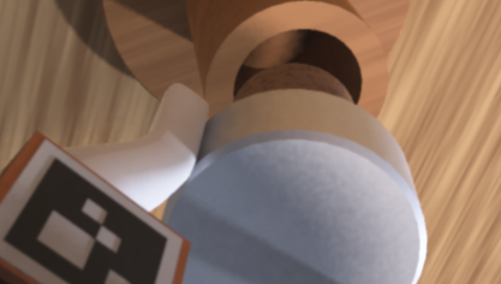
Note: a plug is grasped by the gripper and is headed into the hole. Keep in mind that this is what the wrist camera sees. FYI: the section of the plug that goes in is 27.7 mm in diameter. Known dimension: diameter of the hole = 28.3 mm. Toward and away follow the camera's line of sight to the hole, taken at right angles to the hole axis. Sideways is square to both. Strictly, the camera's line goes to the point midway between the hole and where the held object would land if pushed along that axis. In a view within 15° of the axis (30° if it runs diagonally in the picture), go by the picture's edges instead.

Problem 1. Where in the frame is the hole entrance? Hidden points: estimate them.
x=298, y=90
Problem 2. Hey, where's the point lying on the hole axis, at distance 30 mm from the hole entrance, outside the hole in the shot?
x=332, y=164
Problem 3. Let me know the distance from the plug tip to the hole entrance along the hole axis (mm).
12.9
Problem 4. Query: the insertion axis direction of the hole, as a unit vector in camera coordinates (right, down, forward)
[-0.20, -0.48, 0.85]
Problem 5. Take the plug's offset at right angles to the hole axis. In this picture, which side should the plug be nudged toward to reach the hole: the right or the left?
It should be nudged toward the right.
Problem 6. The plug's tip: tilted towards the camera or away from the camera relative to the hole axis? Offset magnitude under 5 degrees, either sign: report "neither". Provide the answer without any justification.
away
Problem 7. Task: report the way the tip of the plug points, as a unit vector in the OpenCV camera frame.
[0.00, -0.43, 0.90]
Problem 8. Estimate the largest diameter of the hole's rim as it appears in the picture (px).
131
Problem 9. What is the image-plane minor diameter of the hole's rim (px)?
115
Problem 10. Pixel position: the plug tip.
x=293, y=123
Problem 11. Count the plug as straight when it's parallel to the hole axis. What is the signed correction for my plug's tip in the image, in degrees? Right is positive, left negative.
-9°
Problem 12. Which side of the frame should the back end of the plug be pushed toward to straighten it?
Right
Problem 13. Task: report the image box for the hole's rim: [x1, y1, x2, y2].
[233, 28, 361, 147]
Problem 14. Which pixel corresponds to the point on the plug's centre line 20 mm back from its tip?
x=292, y=172
